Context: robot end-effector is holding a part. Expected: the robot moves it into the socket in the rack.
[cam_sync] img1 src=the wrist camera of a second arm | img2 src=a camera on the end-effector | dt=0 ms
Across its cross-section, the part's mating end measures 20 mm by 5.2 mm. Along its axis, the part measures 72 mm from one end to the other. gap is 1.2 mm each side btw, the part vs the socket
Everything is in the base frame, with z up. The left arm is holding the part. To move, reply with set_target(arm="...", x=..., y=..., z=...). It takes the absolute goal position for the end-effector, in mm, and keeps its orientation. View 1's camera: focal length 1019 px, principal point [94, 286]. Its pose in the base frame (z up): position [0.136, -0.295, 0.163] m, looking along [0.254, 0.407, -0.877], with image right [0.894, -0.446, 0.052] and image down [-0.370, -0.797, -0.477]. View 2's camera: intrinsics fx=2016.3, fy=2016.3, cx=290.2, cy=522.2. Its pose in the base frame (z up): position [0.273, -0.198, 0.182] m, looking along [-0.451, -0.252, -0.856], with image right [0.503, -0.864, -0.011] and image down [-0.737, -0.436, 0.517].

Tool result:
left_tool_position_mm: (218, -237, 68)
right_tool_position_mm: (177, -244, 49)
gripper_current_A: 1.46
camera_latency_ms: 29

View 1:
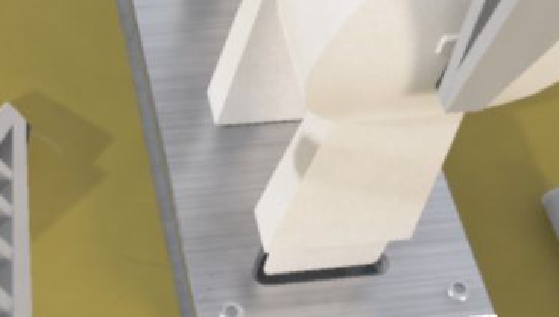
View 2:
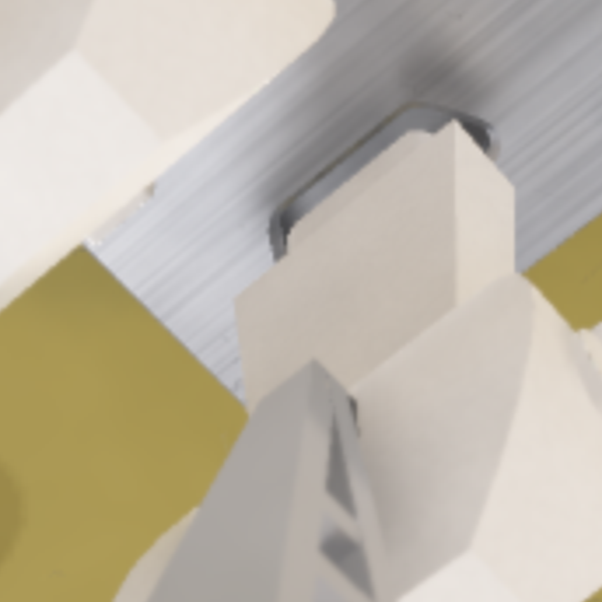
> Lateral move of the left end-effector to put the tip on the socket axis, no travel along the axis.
set_target(arm="left", x=218, y=-237, z=68)

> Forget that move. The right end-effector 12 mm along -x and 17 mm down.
set_target(arm="right", x=165, y=-244, z=32)
